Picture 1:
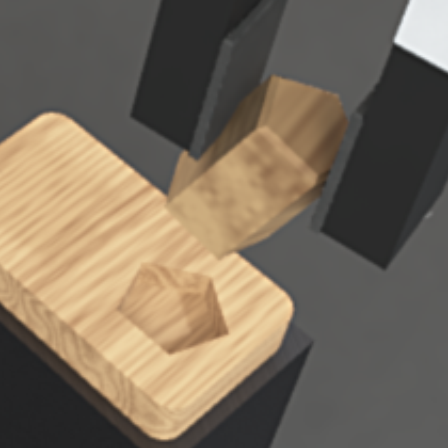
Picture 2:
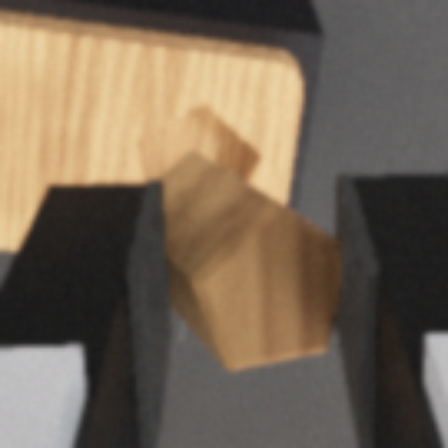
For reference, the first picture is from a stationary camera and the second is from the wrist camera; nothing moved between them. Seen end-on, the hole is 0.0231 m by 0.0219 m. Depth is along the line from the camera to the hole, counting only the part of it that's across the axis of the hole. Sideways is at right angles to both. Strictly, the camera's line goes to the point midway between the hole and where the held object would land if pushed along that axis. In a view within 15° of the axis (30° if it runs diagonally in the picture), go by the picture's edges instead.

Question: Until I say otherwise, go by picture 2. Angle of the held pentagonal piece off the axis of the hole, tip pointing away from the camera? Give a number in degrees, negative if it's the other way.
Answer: +7
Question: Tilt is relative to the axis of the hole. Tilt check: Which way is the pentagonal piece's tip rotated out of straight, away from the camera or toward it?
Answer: The tip is rotated 7° away from the camera.
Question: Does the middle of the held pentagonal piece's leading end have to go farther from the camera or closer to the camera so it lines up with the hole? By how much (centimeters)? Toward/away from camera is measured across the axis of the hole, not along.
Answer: farther, 0.18 cm
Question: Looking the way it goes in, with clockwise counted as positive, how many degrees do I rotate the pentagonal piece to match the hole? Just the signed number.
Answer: +9
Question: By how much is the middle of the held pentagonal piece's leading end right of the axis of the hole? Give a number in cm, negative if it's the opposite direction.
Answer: +0.04
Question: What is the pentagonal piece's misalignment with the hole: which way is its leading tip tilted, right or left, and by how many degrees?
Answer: Left, 20 degrees
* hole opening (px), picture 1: x=173, y=306
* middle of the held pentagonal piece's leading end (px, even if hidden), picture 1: x=211, y=208
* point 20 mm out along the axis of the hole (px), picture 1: x=192, y=248
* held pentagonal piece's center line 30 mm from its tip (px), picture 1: x=297, y=138
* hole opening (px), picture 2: x=196, y=167
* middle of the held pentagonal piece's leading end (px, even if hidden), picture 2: x=193, y=222
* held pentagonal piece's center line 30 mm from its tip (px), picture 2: x=264, y=282
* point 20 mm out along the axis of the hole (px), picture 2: x=192, y=205
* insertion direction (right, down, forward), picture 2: [-0.04, -0.36, 0.93]
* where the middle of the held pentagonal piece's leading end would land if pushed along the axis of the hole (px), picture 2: x=199, y=158
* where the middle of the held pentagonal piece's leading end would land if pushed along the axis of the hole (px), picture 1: x=180, y=303
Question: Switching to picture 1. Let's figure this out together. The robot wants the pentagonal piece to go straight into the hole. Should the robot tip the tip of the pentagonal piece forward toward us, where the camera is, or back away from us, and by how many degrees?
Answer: Forward toward us, 2 degrees.
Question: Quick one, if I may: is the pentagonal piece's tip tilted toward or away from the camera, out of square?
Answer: Away
